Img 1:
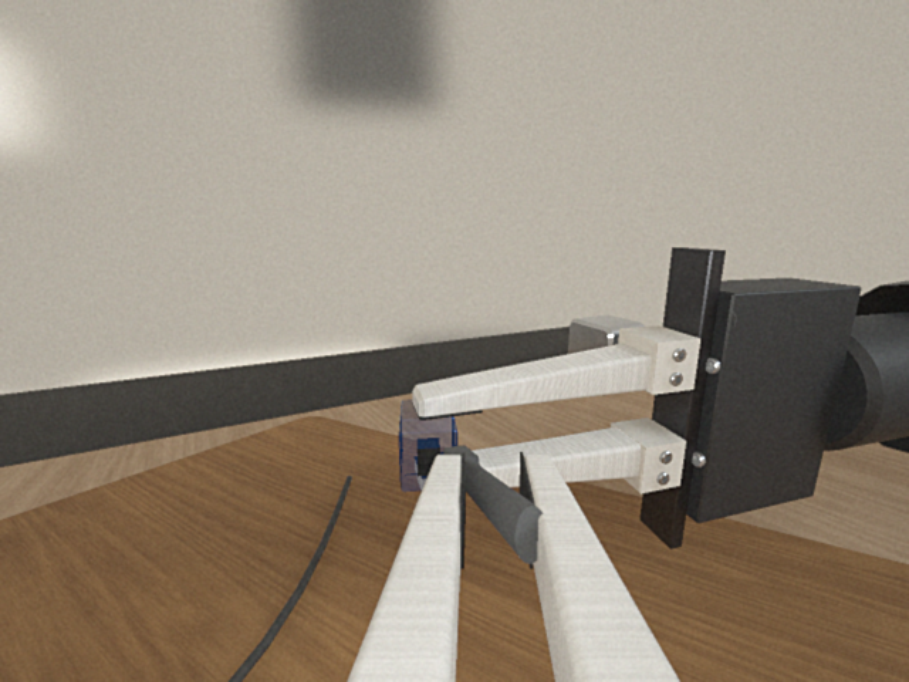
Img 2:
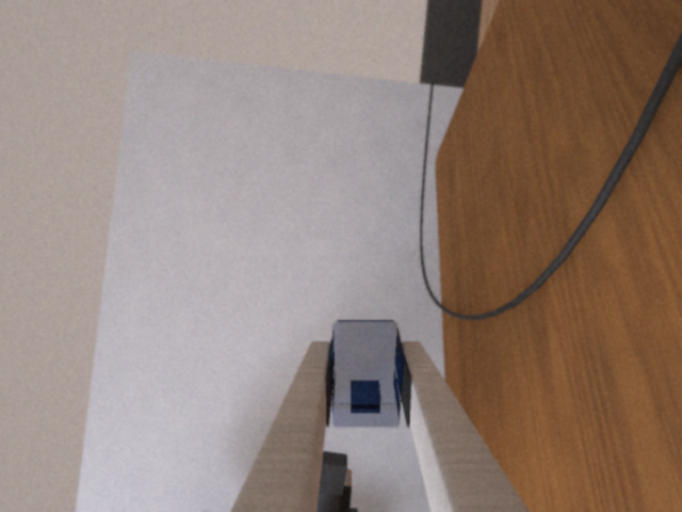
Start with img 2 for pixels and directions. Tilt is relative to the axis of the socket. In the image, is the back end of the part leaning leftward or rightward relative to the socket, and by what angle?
Leftward, 10°

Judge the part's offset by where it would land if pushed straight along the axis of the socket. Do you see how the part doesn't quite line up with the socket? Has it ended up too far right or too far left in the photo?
It's ended up too far left.

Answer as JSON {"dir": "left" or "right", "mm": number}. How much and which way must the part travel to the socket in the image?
{"dir": "right", "mm": 8.5}

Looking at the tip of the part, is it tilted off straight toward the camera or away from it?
Away

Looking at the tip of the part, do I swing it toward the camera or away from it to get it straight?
Toward

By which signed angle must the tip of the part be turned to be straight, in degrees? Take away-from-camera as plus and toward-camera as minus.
-15°

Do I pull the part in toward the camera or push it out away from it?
Push it out away from the camera, 5.5 mm.

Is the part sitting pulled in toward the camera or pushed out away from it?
Pulled in toward the camera, 5.5 mm.
